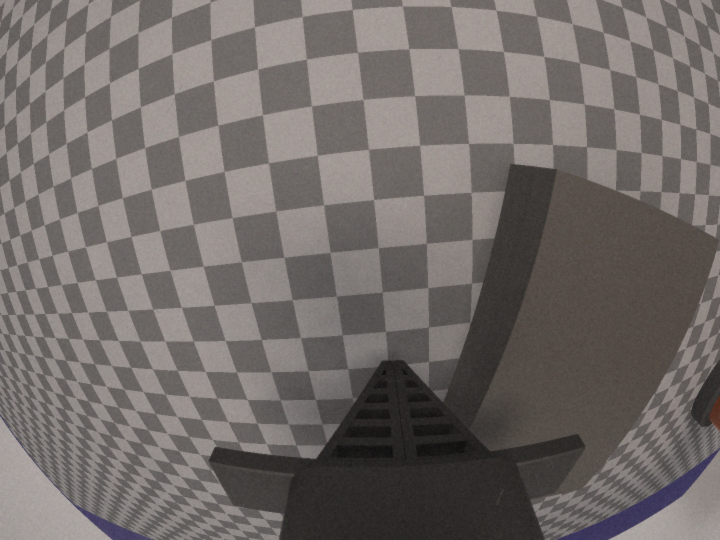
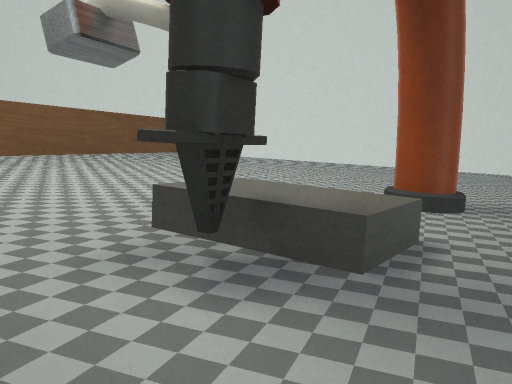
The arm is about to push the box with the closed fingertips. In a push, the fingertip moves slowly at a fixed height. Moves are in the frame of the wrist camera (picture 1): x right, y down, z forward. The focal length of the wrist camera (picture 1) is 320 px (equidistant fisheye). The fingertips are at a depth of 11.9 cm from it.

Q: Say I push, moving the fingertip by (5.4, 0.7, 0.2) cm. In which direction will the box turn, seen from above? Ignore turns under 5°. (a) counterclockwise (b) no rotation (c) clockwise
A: b

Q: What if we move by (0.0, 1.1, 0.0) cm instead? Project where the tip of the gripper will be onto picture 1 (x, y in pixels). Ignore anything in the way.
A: (391, 394)
